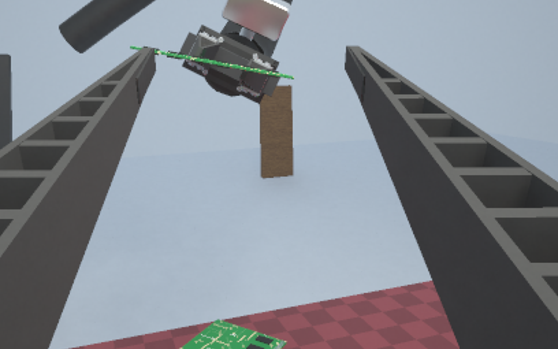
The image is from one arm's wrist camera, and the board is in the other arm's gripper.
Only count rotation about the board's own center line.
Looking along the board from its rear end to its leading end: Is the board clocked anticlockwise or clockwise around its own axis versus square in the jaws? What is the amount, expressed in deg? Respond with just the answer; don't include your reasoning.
Clockwise, 15°
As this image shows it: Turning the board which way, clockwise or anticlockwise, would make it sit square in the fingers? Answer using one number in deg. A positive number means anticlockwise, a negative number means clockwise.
-15
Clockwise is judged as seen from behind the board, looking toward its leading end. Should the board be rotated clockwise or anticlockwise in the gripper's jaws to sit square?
Anticlockwise
